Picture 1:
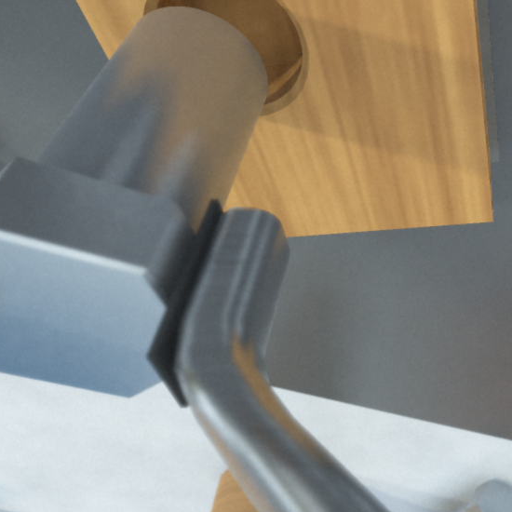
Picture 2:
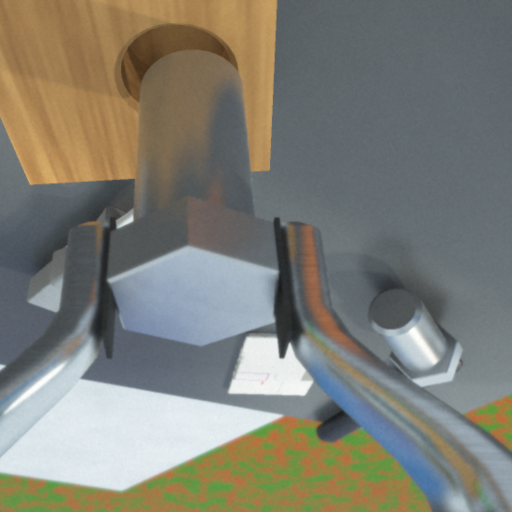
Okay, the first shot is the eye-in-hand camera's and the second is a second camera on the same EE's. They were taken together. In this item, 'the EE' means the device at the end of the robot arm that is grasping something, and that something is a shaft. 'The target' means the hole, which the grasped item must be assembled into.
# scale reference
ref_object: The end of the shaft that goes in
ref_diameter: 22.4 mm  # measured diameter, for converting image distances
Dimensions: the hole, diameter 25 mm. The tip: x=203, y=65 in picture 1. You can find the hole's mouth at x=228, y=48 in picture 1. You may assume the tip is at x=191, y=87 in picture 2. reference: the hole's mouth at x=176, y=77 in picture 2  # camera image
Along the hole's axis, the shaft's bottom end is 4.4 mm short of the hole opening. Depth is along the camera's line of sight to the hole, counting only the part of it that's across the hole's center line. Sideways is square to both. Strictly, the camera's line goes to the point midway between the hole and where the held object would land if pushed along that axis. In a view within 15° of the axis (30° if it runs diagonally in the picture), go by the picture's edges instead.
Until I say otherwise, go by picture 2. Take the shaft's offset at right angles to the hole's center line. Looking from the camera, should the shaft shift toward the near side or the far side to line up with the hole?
Far side
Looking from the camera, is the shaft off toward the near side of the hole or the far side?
Near side
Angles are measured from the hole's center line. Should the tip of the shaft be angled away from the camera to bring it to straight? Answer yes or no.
no
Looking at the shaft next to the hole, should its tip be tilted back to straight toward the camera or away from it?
Its tip should be tilted back toward the camera.
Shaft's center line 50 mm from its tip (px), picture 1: x=81, y=289
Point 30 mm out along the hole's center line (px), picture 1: x=172, y=150
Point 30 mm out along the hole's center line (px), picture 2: x=175, y=178
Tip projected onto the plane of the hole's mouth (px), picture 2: x=191, y=74
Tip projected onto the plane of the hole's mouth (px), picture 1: x=210, y=52
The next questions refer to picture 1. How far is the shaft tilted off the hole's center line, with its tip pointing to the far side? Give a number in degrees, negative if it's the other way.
-1
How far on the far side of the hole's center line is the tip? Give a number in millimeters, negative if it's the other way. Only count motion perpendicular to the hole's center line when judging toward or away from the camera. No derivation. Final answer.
2.8
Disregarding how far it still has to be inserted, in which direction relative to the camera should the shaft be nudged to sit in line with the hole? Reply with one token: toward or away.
toward
